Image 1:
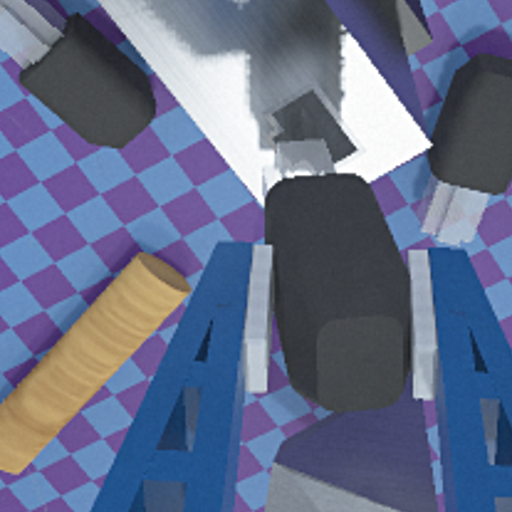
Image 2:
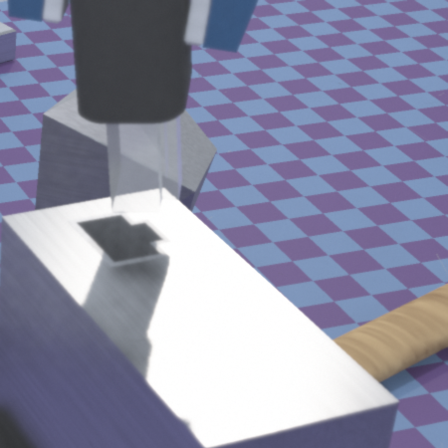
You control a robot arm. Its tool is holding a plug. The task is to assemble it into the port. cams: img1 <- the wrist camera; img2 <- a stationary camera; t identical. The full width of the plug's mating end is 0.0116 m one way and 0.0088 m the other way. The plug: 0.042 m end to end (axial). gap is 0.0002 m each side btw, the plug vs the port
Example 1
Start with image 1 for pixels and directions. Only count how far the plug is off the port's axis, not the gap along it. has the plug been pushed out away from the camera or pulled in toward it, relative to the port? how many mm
pushed out away from the camera, 4 mm

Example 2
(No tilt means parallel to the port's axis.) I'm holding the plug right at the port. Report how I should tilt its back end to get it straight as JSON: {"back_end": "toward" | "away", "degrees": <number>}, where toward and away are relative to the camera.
{"back_end": "away", "degrees": 5}

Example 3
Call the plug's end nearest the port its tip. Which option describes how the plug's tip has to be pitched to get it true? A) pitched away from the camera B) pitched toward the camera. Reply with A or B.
B

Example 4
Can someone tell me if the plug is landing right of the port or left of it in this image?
It's landing left of it.

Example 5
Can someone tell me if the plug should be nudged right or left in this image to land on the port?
It should be nudged right.

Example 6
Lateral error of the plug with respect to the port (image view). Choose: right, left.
Left

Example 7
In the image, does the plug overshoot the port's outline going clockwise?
Yes.

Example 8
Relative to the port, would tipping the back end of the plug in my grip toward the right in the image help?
No
